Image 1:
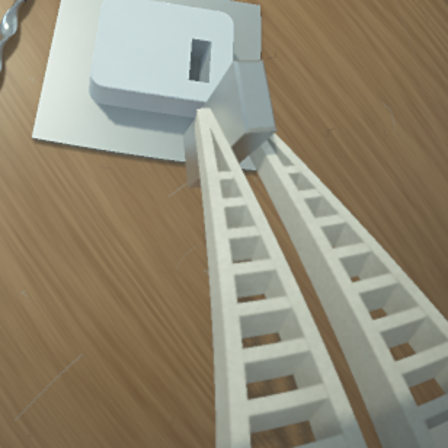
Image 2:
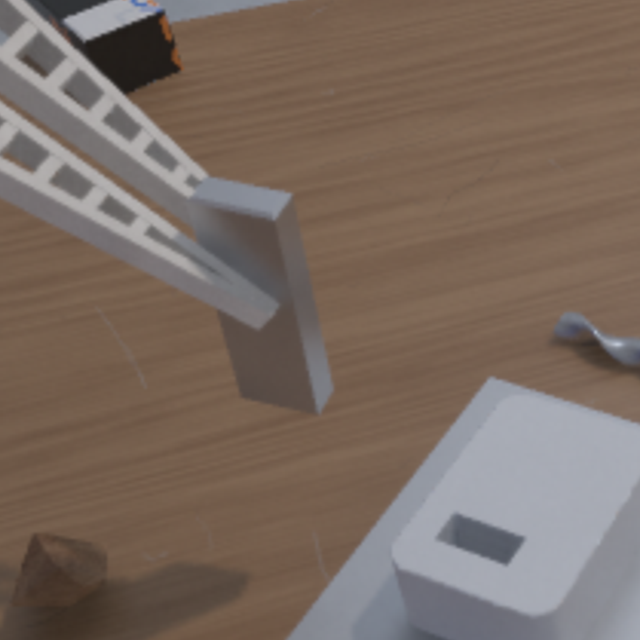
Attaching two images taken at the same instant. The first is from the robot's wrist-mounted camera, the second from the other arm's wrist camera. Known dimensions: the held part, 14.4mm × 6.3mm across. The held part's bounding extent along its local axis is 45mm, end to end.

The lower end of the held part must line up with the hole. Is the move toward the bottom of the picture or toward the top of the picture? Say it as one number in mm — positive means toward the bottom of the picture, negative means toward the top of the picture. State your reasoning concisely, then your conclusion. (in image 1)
Tip at [196, 161], hole at [200, 60]
Gap along the axis ≈ 18.4 mm
Pushed straight in, it lands at [181, 173]
Its miss has a component of 112.9 px toward the bottom of the picture
Scale that way ≈ 3.09 px/mm
Offset = 112.9 / 3.09 = 36.5 mm
Answer: -36.5

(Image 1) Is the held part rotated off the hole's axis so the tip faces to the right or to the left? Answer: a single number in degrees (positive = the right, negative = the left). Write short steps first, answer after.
Tip at [196, 161]
30 mm back along its center line: [231, 122]
If it were straight, that would be at [230, 133]
The difference has a component of 2.7 px to the right
At about 4.49 px/mm, that's 2.7 / 4.49 = 0.6 mm
Its upper end leans asin(0.6 / 30) = 1° that way, so its tip points to the left
Answer: -1

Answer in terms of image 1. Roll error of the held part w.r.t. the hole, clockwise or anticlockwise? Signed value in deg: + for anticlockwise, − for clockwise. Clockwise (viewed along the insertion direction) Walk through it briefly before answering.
Across its tip, its midline runs from [193, 138] to [198, 185]
Matched to the hole, that would run from [198, 138] to [194, 185]
So it's rolled about 11° anticlockwise
Answer: 11

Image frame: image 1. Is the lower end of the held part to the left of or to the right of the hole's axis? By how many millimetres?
Left, 9.3 mm

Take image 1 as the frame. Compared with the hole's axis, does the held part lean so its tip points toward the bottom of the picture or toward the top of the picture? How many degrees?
Down, 5°

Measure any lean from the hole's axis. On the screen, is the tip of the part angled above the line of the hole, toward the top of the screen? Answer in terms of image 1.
No

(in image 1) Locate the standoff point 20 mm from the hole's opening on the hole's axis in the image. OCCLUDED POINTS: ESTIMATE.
[216, 33]

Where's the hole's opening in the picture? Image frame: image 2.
[480, 538]

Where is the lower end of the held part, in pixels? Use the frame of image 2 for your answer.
[288, 396]

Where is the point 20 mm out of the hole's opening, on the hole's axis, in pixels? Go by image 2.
[464, 462]

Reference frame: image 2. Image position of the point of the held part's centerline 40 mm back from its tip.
[245, 221]

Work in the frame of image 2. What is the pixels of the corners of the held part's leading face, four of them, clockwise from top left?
[259, 378], [329, 393], [317, 414], [246, 398]

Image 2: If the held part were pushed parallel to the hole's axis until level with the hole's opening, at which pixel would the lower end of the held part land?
[310, 466]

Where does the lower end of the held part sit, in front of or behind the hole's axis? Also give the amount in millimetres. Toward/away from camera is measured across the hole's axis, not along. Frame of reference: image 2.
Behind, 27.8 mm
